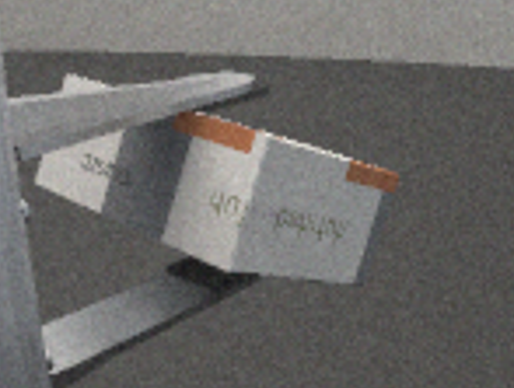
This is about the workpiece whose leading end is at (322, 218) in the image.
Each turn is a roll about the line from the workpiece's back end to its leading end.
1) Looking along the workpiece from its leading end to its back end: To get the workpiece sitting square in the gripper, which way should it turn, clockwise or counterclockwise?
Counterclockwise

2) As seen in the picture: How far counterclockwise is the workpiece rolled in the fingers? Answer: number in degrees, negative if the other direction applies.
-24.4

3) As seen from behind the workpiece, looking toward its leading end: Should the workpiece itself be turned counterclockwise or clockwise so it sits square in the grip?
Clockwise
